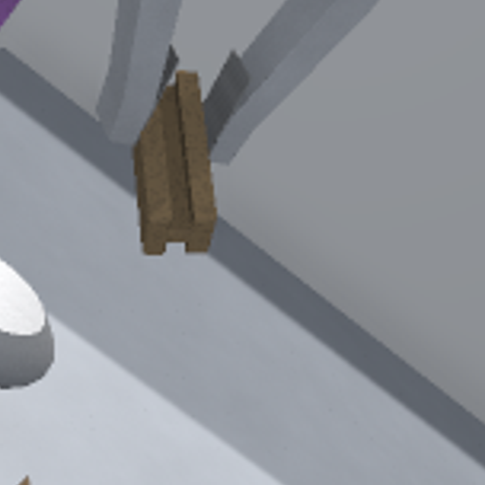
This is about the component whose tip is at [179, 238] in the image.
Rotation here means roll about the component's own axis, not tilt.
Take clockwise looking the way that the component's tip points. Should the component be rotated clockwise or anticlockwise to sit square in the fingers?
Anticlockwise
